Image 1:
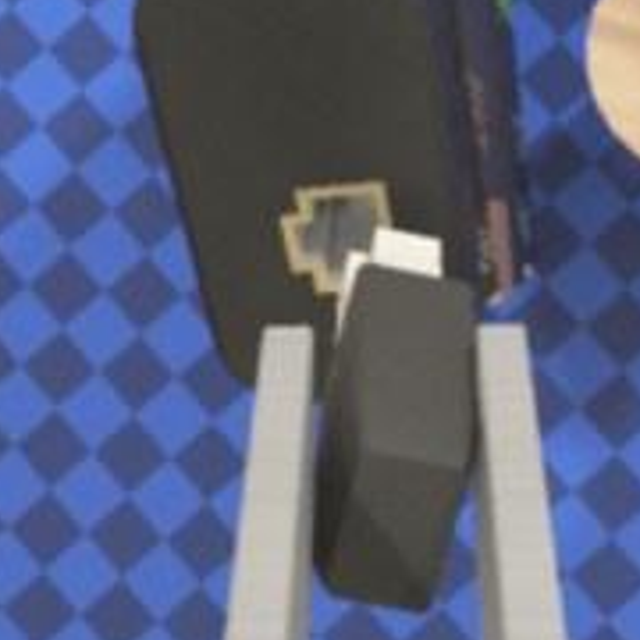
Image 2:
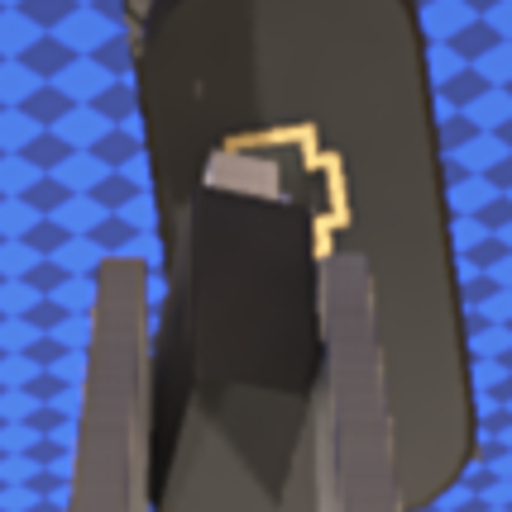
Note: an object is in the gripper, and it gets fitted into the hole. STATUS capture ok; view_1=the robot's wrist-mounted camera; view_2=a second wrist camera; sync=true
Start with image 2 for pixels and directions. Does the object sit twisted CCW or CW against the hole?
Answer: It sits twisted 21.5° CW.

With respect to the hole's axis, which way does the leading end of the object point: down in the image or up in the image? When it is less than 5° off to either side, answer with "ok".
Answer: up

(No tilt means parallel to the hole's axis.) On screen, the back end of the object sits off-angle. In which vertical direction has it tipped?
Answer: Down

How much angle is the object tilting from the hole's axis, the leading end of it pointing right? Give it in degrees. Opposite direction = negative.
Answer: +1.7

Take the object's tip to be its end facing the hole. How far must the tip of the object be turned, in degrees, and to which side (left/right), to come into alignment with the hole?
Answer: 1.7 degrees, left
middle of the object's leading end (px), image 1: (395, 281)
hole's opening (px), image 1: (349, 238)
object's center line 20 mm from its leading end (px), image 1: (395, 377)
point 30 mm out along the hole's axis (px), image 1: (334, 441)
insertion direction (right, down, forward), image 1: [0.01, -0.56, 0.83]
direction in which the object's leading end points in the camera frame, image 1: [-0.02, -0.34, 0.94]
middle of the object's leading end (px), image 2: (231, 204)
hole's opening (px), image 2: (278, 198)
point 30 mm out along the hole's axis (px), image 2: (296, 270)
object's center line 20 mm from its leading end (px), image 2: (231, 301)
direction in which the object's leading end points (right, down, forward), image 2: [-0.02, -0.34, 0.94]
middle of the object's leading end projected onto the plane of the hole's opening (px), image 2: (229, 192)
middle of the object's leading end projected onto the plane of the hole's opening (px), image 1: (396, 244)

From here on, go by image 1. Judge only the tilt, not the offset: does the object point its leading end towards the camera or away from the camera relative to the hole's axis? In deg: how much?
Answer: 14.3° away
